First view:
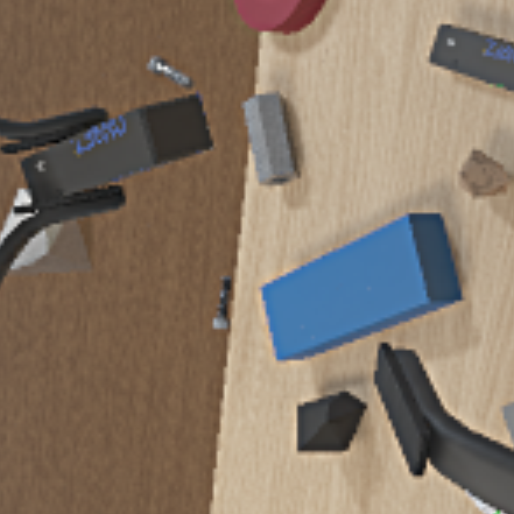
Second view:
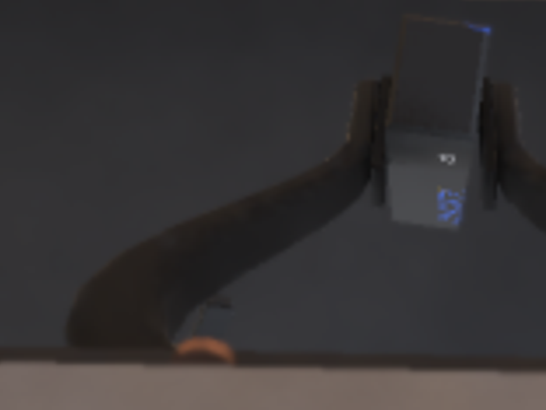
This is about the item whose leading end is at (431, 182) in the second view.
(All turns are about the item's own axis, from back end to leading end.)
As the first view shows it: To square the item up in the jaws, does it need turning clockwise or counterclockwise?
clockwise

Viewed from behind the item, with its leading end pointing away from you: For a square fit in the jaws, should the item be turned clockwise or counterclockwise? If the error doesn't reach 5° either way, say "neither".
counterclockwise
